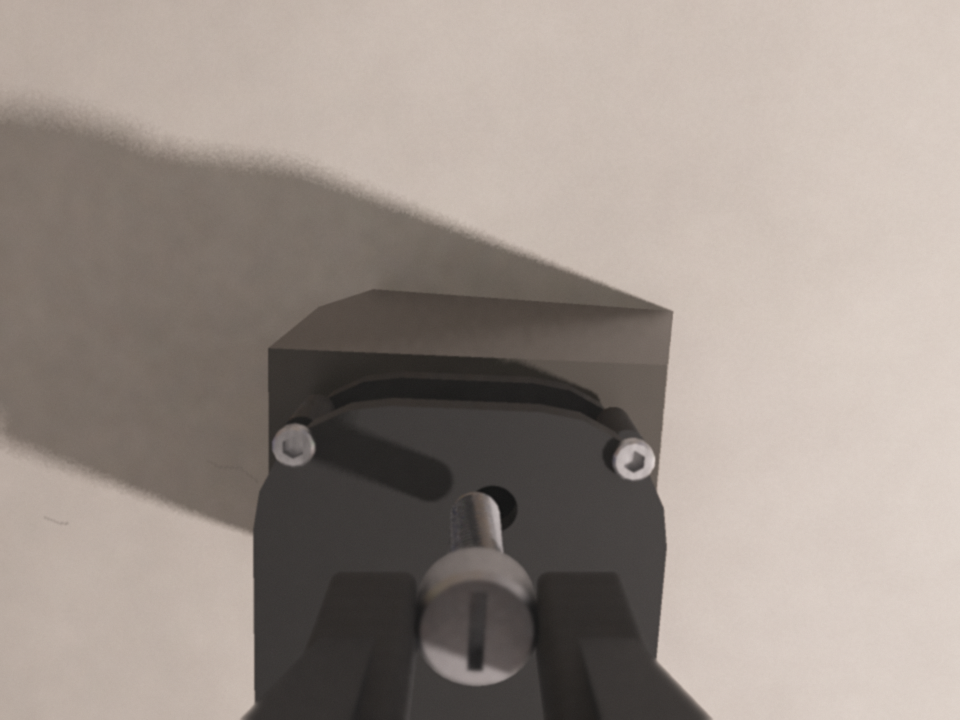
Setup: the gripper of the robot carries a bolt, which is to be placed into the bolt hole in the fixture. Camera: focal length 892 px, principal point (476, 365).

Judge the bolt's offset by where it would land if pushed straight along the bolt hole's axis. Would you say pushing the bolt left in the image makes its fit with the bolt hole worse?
Yes
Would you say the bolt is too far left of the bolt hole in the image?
Yes
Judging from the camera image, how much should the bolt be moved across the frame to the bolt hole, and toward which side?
2 mm toward the right
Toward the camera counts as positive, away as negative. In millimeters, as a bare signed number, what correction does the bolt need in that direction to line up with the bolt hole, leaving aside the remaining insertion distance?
-2
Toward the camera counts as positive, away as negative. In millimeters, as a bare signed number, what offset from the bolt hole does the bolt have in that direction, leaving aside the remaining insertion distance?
2
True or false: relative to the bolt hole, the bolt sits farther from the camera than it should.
False
